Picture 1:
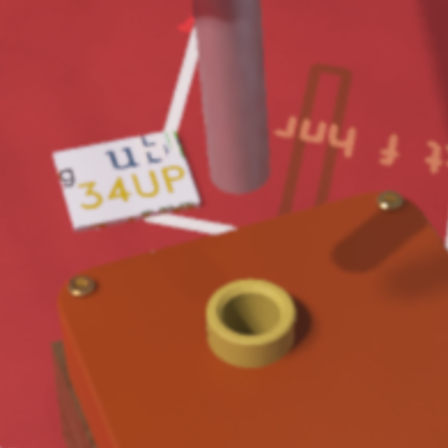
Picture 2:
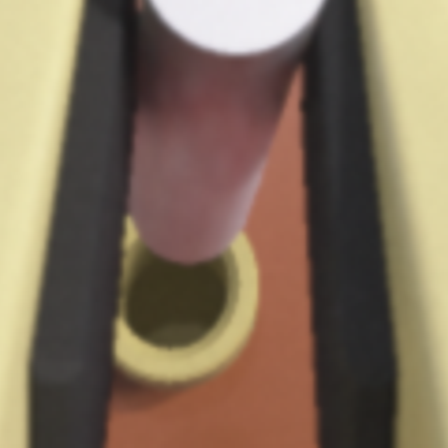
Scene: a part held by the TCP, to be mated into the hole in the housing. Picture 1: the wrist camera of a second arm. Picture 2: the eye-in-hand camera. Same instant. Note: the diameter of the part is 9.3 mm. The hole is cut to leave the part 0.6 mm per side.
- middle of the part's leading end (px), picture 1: x=240, y=172
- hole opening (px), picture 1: x=251, y=310
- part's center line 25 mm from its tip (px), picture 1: x=229, y=37
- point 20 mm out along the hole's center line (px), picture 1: x=252, y=226
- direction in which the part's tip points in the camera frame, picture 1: [0.09, 0.58, 0.81]
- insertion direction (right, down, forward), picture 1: [0.02, 0.60, 0.80]
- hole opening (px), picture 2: x=171, y=284
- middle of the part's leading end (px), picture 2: x=188, y=196
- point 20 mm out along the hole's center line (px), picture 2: x=162, y=243
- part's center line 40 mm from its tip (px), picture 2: x=216, y=56
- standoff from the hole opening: 33.2 mm
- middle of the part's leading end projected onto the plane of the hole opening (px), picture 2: x=199, y=270
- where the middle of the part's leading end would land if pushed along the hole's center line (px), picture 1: x=240, y=318
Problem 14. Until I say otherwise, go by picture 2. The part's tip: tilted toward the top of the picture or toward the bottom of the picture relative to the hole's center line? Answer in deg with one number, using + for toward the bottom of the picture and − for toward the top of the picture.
0
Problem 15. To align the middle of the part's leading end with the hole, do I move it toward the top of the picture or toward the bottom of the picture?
down
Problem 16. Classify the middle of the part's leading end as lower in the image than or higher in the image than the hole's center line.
higher
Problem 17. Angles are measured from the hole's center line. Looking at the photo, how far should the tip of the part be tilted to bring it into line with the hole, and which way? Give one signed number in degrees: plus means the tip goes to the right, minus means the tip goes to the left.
4°
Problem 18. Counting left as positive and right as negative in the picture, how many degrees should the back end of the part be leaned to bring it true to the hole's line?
4°
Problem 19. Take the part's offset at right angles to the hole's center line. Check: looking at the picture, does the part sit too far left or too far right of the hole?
Too far right
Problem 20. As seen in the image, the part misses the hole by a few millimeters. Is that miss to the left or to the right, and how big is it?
To the right, 2.5 mm
